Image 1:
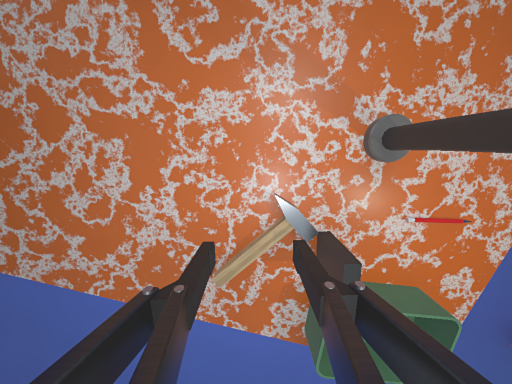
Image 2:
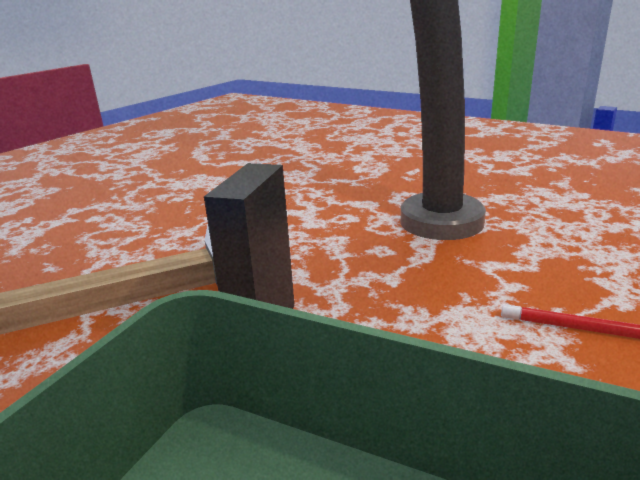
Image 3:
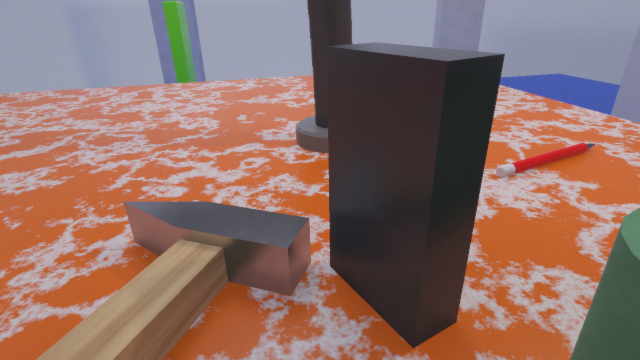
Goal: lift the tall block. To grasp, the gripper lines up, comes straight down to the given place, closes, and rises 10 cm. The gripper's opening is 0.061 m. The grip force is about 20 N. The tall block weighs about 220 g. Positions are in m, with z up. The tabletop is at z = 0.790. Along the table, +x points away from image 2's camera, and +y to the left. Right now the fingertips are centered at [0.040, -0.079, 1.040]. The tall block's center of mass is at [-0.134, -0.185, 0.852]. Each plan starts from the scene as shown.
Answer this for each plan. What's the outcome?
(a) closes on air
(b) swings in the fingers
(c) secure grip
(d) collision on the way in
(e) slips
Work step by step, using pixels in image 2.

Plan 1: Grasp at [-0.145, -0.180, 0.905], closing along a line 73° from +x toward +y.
Open fingertips: [197, 194] and [279, 200]
Their height above the table: 0.115 m
Way in: clear.
The fingers overlap it by 0.008 m from their tips.
Width at the pads: 0.028 m
Once gripped, the pads press on it head-on.
Weight: about 220 g
Center of mass: [255, 258], 0.013 m horizontally from the middle of where it's gripped
The pads can hold that.
Answer: c

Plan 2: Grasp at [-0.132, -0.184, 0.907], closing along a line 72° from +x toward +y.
Open fingertips: [206, 185] and [286, 191]
Their height above the table: 0.117 m
Way in: clear.
The fingers overlap it by 0.007 m from their tips.
Width at the pads: 0.028 m
Once gripped, the pads press on it head-on.
Weight: about 220 g
Center of mass: [255, 258], 0.002 m horizontally from the middle of where it's gripped
The pads can hold that.
Answer: c
